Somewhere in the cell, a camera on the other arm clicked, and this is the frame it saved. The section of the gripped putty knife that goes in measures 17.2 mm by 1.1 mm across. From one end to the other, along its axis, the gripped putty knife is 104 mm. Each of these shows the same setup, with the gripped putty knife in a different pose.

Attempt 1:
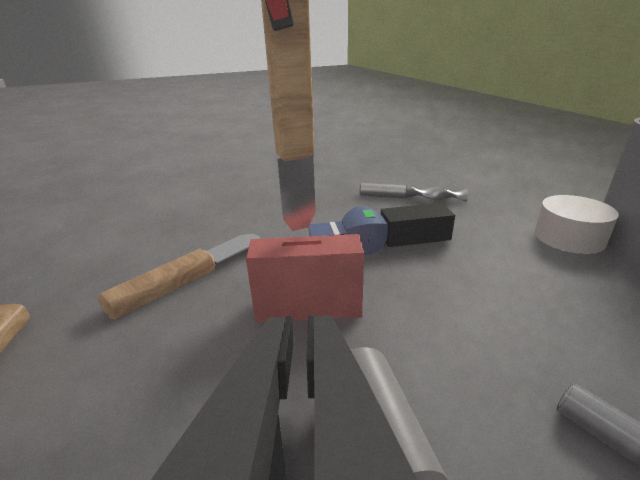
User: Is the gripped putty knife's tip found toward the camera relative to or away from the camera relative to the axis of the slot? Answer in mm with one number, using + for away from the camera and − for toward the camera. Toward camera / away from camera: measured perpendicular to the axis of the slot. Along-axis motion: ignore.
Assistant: 7
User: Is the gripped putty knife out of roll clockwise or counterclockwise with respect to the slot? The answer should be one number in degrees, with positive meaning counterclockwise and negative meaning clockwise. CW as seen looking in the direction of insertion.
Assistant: 19
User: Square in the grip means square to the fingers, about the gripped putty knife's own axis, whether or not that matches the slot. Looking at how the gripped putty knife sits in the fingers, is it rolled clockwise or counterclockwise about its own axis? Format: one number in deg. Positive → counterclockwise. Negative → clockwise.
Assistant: 19
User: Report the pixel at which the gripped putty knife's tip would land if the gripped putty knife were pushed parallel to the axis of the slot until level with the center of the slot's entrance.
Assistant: (300, 236)
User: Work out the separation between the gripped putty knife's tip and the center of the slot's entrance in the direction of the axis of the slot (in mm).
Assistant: 4 mm

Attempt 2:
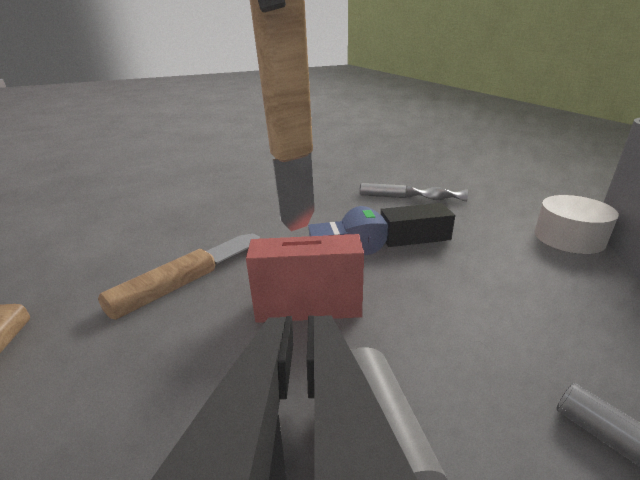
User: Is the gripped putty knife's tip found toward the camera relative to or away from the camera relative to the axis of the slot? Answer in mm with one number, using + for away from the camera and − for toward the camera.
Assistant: -3
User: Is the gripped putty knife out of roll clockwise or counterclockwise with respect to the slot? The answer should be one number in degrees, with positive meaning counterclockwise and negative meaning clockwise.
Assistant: 25
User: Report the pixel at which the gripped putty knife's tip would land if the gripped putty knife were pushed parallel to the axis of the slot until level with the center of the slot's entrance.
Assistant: (300, 245)
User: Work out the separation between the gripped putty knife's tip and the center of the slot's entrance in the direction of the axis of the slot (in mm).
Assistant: 10 mm

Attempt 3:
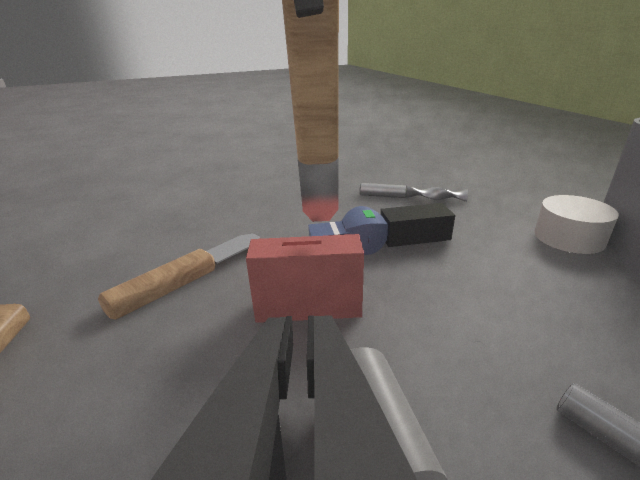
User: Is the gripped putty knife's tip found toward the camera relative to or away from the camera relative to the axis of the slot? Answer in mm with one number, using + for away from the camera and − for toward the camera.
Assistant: 4
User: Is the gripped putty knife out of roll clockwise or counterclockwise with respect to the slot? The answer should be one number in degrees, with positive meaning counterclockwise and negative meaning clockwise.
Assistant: 0
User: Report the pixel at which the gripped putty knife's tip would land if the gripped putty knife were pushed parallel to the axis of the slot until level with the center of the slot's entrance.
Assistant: (321, 238)
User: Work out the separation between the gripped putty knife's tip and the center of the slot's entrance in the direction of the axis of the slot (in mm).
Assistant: 10 mm

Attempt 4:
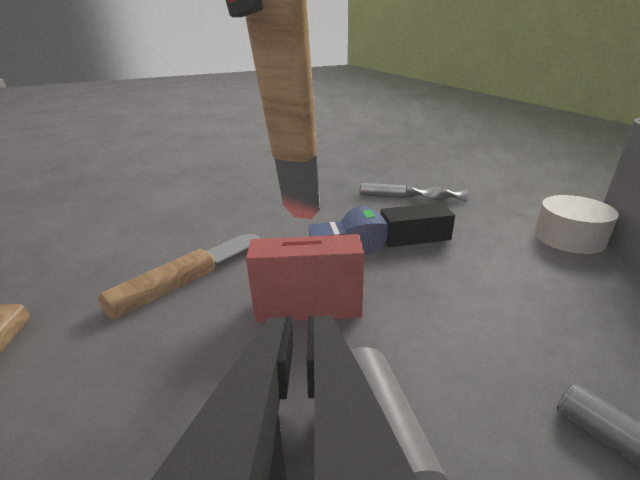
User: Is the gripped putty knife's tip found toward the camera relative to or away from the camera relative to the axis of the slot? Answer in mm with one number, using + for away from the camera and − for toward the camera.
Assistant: -3
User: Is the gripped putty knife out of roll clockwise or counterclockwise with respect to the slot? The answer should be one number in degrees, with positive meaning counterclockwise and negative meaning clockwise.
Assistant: -14
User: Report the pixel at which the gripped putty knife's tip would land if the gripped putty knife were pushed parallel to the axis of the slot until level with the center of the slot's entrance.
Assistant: (304, 246)
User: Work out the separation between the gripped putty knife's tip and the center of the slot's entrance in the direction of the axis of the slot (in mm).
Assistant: 16 mm

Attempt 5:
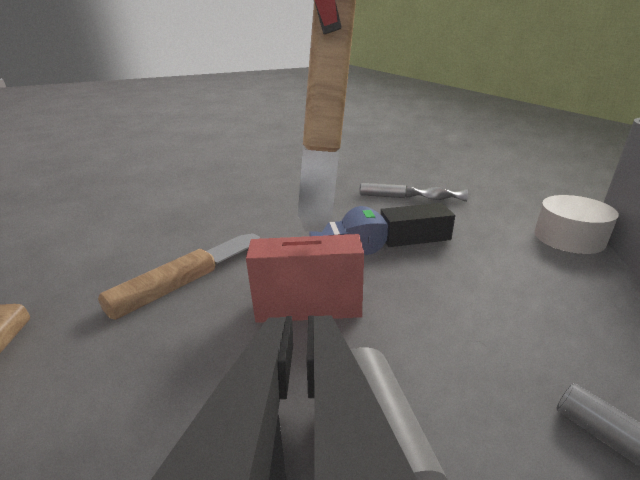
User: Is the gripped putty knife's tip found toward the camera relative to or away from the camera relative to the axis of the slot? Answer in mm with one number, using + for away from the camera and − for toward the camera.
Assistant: 0
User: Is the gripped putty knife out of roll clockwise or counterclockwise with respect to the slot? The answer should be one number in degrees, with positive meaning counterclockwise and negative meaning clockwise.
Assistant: 9
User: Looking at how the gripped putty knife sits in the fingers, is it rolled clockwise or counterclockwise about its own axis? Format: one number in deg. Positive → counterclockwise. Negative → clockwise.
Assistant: 7
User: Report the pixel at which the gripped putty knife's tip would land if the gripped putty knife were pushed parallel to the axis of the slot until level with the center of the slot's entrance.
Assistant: (313, 242)
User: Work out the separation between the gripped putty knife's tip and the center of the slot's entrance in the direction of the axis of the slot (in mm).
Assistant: 7 mm

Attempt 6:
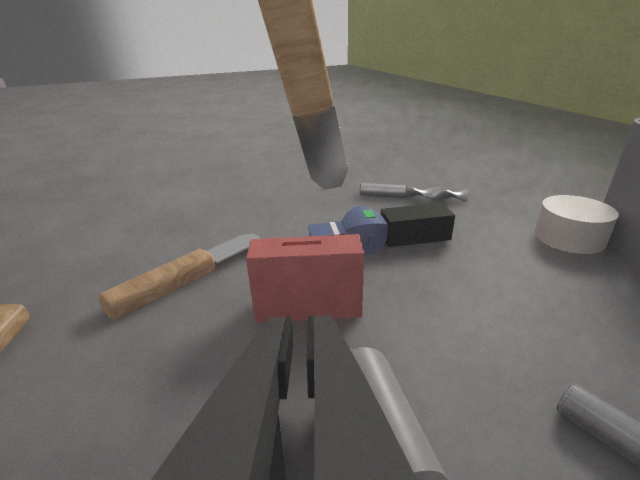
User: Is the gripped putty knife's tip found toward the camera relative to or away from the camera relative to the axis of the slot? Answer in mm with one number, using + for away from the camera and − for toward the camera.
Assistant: 1
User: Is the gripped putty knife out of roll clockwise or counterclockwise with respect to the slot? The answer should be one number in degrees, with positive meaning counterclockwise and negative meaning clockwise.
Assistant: -3
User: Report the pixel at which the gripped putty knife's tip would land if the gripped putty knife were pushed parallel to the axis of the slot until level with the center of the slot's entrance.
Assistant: (333, 241)
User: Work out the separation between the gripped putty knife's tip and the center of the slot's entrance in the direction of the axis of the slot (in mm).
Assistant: 29 mm

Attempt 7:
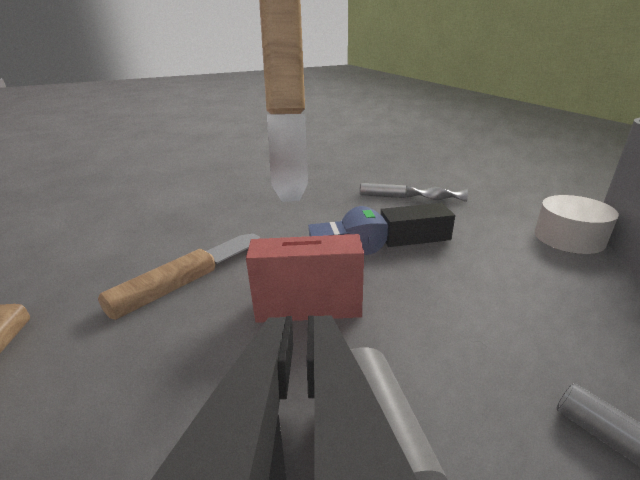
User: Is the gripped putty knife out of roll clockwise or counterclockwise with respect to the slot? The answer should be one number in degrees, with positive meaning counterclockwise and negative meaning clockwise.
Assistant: 10
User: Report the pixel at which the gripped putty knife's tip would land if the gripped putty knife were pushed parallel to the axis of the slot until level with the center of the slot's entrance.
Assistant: (293, 243)
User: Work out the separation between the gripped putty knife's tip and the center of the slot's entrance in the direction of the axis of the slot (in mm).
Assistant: 23 mm
